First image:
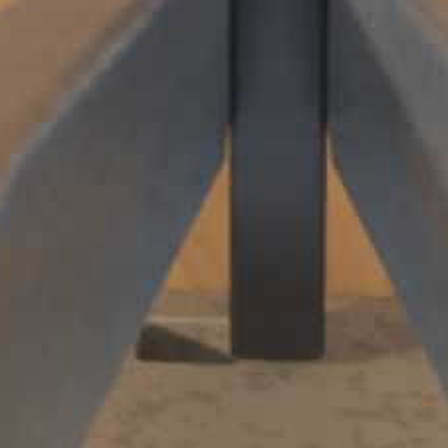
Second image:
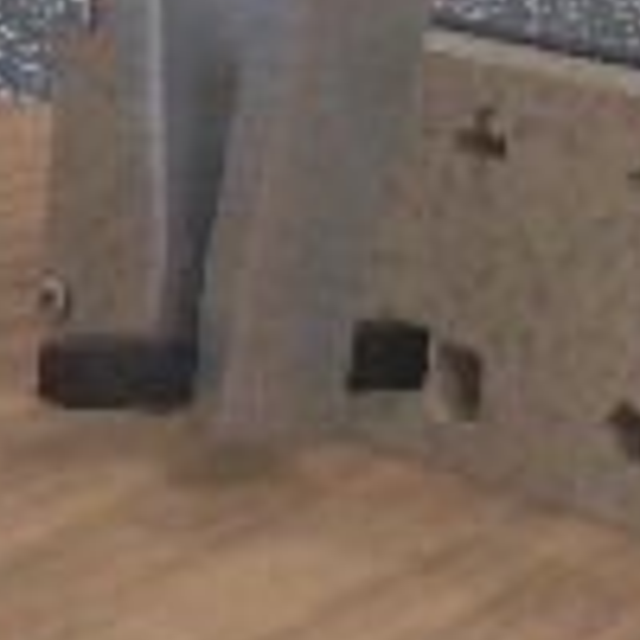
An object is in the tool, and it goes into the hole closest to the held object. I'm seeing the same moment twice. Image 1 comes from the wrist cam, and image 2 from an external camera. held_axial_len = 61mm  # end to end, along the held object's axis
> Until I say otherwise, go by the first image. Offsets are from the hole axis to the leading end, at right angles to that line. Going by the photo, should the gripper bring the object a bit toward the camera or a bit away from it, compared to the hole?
A bit away from the camera, 2.6 mm.
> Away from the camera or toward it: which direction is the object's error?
Toward the camera.
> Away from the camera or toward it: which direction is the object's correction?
Away from the camera.
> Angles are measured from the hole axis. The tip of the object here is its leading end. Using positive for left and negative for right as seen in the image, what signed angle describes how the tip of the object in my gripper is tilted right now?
-2°
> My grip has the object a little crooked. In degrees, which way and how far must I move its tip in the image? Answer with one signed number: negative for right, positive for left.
2°
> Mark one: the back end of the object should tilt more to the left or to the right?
right
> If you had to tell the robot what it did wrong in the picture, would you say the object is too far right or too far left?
I'd say it's too far right.
